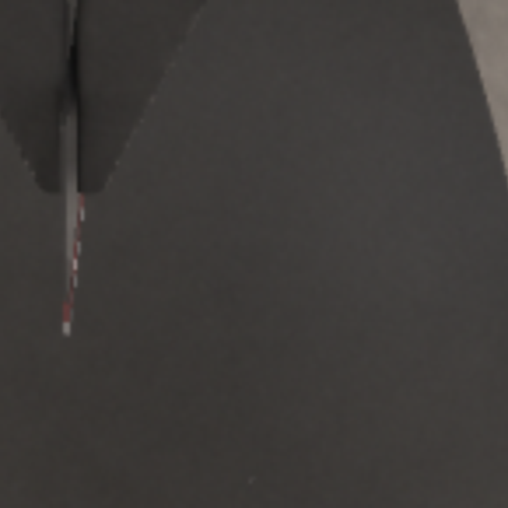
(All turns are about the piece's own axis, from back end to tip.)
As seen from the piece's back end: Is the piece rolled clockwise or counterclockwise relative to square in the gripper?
Clockwise
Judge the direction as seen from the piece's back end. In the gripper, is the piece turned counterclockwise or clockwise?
Clockwise
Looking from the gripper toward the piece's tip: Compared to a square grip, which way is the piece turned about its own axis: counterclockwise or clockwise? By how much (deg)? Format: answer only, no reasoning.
Clockwise, 5°
